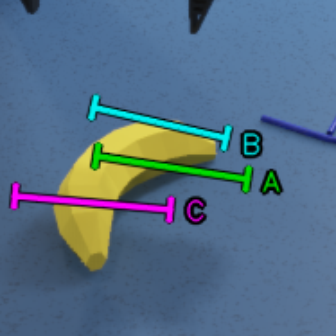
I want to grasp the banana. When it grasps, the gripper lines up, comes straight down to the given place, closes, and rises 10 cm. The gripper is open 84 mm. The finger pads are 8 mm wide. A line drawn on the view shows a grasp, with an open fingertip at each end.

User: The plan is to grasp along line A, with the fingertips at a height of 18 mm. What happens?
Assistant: A finger hits the banana on the way in.
